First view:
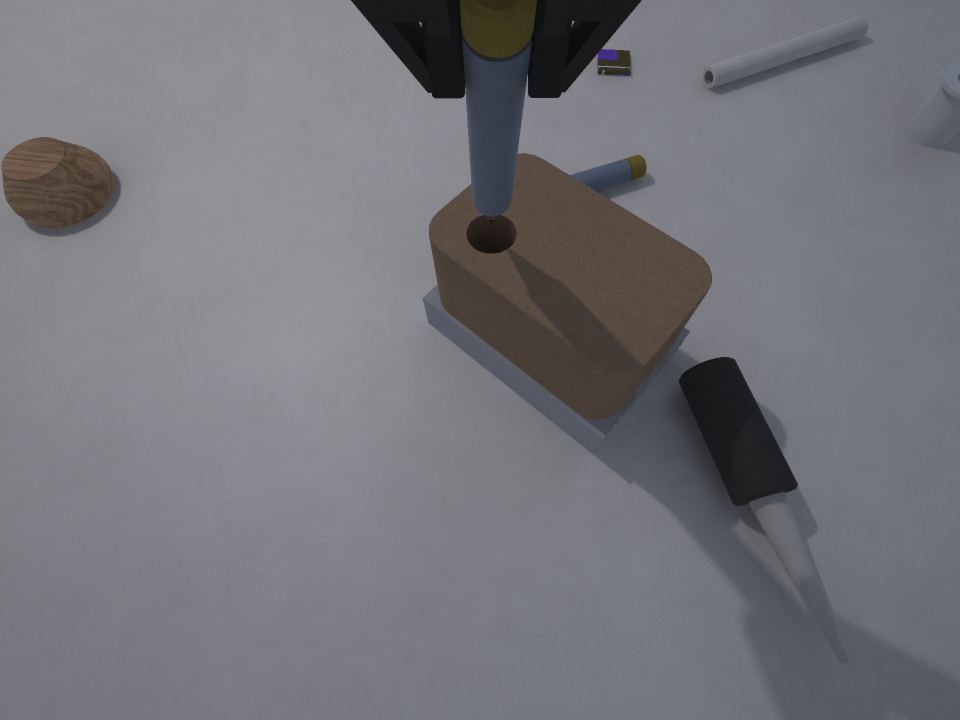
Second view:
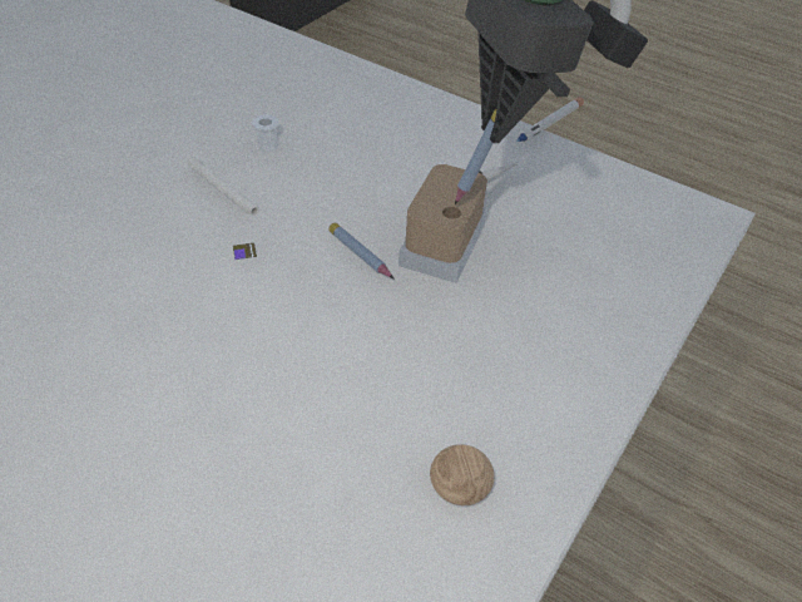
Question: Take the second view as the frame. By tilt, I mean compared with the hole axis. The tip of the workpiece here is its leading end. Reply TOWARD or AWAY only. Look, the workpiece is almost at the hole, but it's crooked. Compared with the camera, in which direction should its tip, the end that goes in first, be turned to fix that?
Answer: AWAY

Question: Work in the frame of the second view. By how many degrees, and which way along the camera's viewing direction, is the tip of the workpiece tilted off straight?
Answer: 11° toward the camera

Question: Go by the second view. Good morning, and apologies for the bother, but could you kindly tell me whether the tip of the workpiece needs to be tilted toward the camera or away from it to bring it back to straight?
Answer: Away

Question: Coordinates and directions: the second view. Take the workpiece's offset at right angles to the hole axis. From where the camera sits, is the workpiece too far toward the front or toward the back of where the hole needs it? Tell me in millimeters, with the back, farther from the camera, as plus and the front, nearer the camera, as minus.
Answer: +0.9 mm

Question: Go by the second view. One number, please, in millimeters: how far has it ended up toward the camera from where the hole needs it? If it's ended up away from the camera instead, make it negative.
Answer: -0.9 mm

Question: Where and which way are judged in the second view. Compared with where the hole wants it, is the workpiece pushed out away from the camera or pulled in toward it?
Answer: Pushed out

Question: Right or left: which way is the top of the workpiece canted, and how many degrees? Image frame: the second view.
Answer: Right, 18 degrees

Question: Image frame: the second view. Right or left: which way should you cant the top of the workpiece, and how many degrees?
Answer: Left, 18 degrees

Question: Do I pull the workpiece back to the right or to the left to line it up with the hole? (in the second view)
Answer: left

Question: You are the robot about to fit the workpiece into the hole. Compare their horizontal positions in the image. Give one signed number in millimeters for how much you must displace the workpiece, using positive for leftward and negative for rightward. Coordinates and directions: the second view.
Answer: +1.8 mm
